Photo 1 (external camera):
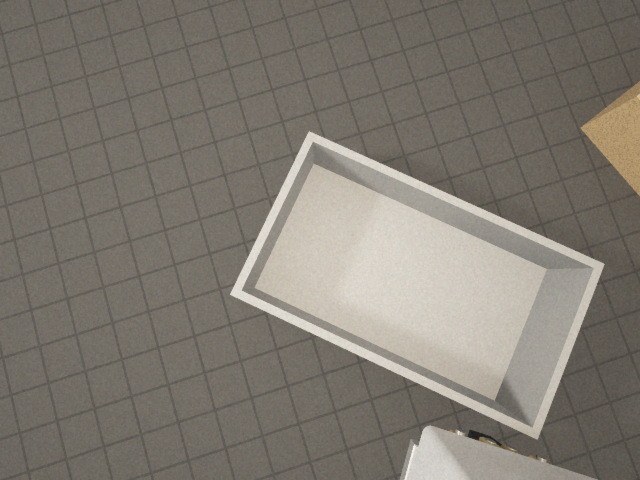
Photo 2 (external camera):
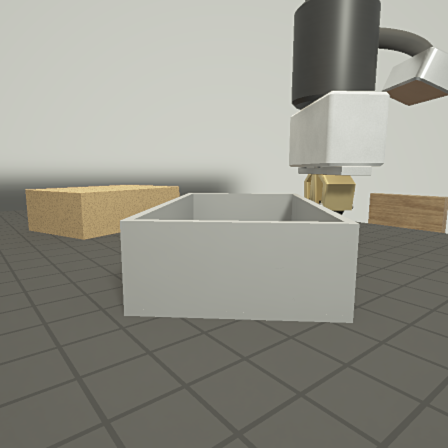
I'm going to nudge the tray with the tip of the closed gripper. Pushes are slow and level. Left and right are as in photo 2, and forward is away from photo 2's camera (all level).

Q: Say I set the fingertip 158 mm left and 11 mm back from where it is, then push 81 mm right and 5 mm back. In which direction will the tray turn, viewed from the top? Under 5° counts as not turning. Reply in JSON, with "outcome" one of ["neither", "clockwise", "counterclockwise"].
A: {"outcome": "clockwise"}
